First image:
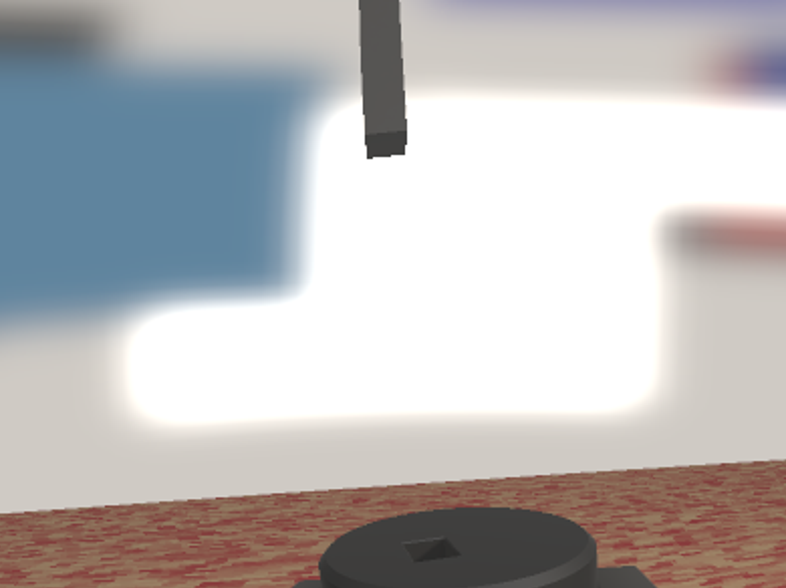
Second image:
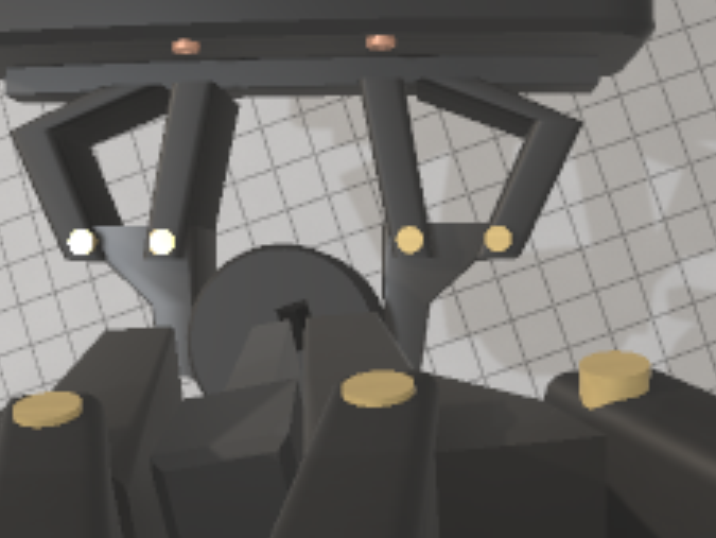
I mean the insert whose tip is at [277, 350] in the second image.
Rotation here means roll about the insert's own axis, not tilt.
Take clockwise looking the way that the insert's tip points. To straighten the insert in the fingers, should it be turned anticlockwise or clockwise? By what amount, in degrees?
clockwise, 7 degrees
